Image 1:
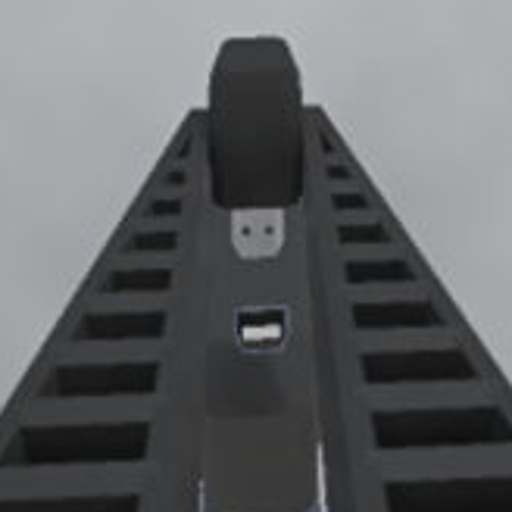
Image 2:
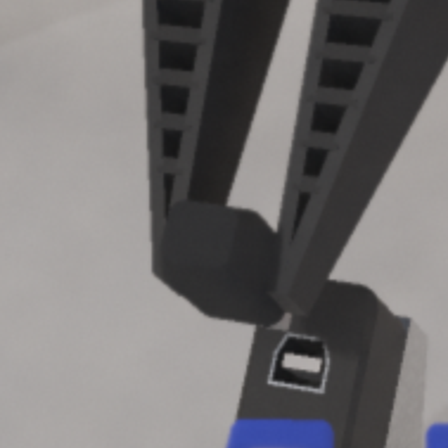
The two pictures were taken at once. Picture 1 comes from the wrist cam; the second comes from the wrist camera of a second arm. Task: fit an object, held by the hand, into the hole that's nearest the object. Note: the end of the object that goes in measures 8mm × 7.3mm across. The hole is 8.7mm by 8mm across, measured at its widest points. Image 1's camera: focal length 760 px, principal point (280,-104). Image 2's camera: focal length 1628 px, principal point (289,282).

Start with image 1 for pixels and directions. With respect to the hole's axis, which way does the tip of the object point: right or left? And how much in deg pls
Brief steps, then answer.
Tip at (257,239)
30 mm back along its center line: (255,86)
If it were straight, that would be at (255,81)
The difference has a component of 0.2 px left
At about 6.75 px/mm, that's 0.2 / 6.75 = 0.0 mm
Its tail end leans asin(0.0 / 30) = 0° that way
So: 0°
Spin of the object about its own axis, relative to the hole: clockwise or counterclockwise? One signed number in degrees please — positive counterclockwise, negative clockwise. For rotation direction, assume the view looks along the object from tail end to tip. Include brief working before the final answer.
Across its tip, its midline runs from (233,240) to (282,238)
Matched to the hole, that would run from (233,240) to (282,238)
So it's rolled about 0°
So: 0
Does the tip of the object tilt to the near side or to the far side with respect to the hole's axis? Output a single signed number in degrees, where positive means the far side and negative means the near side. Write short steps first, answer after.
If it were straight, the object would be seen about 46° from end-on
It's seen about 43° from end-on
Its tail end leans 46 - 43 = 3° to the near side, so its tip points to the far side
So: 3
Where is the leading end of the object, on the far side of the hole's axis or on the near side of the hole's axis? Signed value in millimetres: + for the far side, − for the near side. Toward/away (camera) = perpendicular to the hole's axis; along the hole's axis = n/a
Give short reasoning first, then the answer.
Image 1: tip at (257,239), hole at (261,329)
Image 2: tip at (268,304), hole at (300,362)
Let g be the gap along the axis, d the offset away from image 1's camera, and s the offset to the right in image 1
s ≈ -0.4 mm
In image 1 it looks 12.7 mm out along the axis: 0.65 g + 0.76 d = 12.7
In image 2 it looks -4.1 mm across the axis (down is positive): 0.9 d + 0.44 s = -4.1
Solving: g = 24.6 mm, d = -4.4 mm
So: -4.4
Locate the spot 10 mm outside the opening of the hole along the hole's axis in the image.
(261,286)
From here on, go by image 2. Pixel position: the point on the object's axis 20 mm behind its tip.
(232,267)
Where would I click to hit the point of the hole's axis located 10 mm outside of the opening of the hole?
(285,350)
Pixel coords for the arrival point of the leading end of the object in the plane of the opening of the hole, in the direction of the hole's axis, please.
(308,337)
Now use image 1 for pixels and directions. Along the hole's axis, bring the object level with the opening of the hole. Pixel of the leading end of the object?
(259,351)
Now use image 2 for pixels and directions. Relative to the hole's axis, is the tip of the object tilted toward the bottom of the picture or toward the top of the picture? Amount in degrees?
2° down
